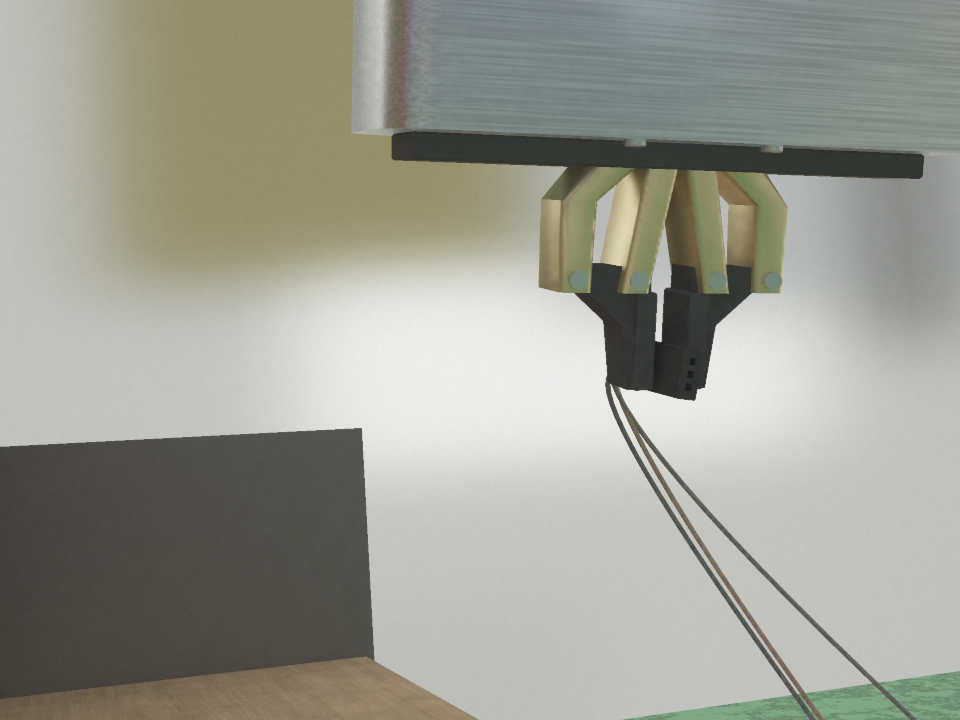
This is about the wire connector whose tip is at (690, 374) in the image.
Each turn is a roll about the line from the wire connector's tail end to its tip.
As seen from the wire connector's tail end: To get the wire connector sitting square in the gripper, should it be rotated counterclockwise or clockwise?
clockwise

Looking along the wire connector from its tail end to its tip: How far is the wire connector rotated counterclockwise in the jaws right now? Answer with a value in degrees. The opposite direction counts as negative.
+8

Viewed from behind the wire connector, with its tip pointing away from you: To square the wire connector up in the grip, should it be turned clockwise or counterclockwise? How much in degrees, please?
8 degrees clockwise
